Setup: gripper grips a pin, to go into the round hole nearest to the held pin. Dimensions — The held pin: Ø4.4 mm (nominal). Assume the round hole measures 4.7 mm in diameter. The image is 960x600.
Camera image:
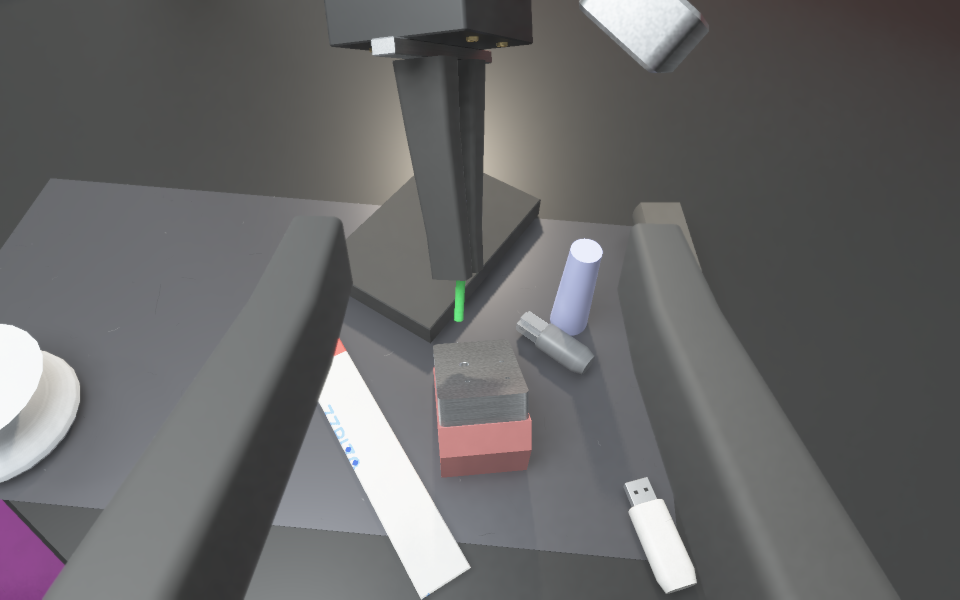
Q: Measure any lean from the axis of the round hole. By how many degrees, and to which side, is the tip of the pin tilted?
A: 5.1° to the left
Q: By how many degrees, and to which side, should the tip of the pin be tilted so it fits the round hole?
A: 5.1° to the right
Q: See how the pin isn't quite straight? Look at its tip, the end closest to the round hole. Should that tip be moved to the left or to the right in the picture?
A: Right
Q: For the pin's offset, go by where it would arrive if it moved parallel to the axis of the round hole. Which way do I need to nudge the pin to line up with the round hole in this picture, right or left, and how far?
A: Right, 2 mm
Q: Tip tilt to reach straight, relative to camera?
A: 6.1° toward the camera.
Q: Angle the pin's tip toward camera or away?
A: toward
